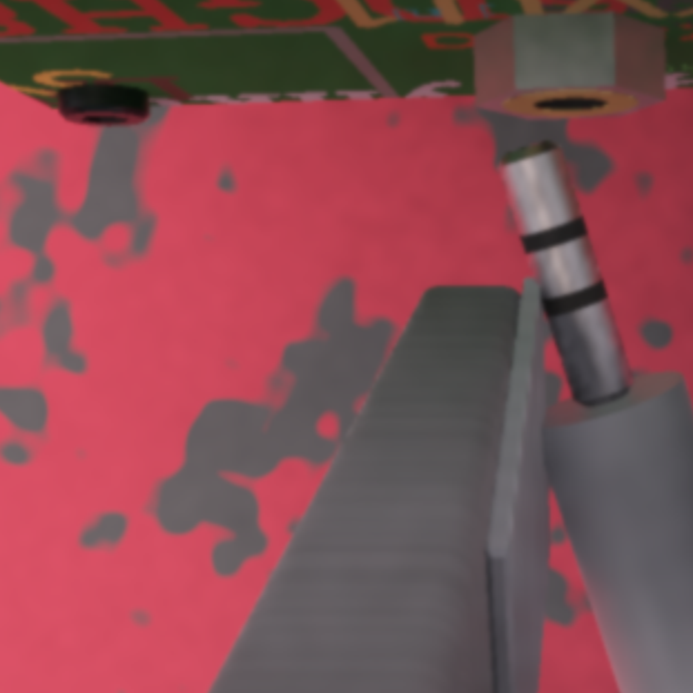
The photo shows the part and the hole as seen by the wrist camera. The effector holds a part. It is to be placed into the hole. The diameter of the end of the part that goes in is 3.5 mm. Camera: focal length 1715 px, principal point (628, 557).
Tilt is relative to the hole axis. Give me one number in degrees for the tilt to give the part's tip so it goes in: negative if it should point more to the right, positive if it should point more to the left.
-16°
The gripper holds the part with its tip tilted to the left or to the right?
The tip is tilted to the left.
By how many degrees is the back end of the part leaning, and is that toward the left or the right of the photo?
16°, toward the right.
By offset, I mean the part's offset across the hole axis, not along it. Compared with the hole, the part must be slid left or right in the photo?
Right
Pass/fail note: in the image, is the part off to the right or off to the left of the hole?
Off to the left
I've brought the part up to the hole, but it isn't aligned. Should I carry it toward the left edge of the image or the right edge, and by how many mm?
The right edge, 2 mm
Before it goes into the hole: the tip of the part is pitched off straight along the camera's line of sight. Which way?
Toward the lens
